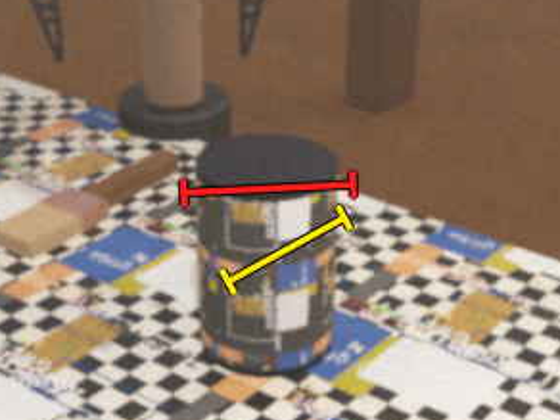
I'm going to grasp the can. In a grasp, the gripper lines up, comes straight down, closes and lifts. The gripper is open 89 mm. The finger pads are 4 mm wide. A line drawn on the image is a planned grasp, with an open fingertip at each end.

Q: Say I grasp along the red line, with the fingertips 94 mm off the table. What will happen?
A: It's held firmly, and lifts cleanly.
